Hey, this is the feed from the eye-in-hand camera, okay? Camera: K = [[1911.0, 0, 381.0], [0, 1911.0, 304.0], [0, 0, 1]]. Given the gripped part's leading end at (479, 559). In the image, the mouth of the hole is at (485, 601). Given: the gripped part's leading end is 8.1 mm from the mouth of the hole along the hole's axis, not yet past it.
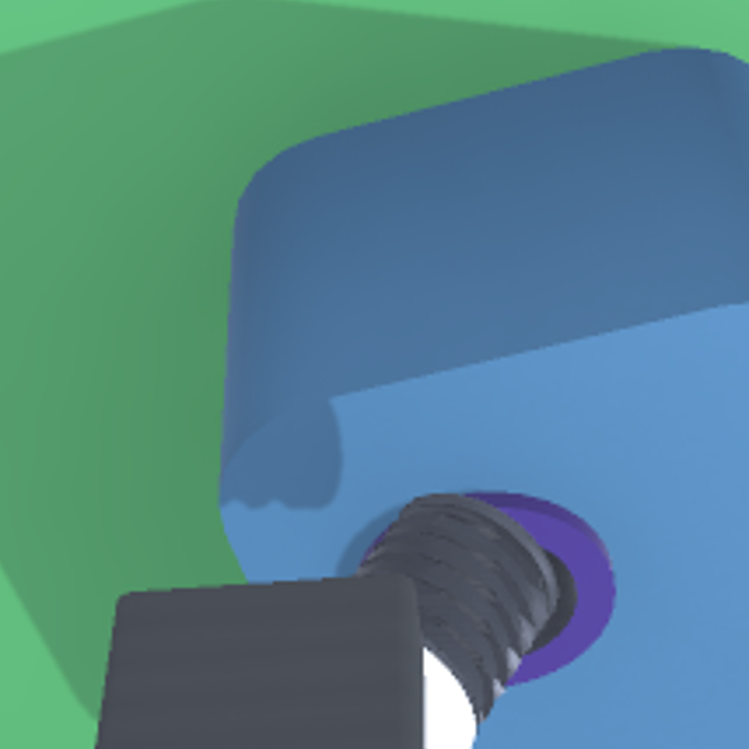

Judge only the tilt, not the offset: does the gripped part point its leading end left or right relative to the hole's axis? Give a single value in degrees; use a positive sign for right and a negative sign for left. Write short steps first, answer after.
Leading end at (479, 559)
10 mm back along its center line: (403, 666)
If it were straight, that would be at (491, 677)
The difference has a component of 86.3 px left
At about 16.43 px/mm, that's 86.3 / 16.43 = 5.3 mm
Its rear end leans asin(5.3 / 10) = 32° that way, so its leading end points right
Final answer: 32

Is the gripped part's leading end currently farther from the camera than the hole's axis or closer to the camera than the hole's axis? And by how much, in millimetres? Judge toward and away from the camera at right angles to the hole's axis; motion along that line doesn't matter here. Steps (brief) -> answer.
Leading end at (479, 559), hole at (485, 601)
Gap along the axis ≈ 8.1 mm
Pushed straight in, it lands at (471, 474)
Its miss has a component of 128.4 px closer to the camera
Scale that way ≈ 10.22 px/mm
Offset = 128.4 / 10.22 = 12.6 mm
Final answer: 12.6 mm closer

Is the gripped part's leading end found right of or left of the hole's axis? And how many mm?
0.1 mm left
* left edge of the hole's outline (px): (394, 610)
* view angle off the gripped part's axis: 53°
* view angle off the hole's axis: 47°
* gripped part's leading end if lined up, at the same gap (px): (494, 688)
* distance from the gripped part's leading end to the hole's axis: 12.6 mm
